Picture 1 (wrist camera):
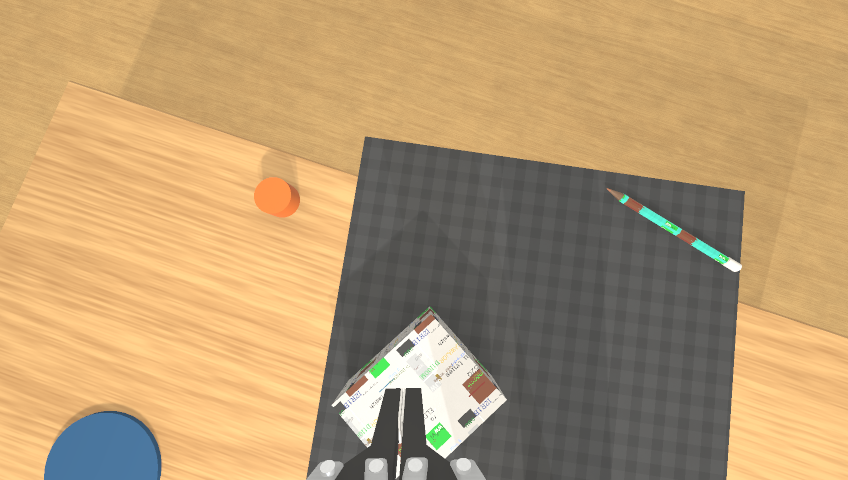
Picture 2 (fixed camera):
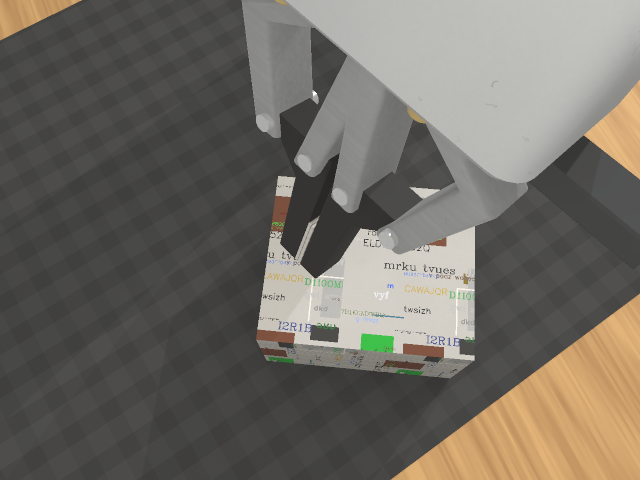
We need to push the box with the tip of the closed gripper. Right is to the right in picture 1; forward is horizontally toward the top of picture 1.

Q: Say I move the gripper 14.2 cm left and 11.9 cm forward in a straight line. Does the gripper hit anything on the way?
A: No.
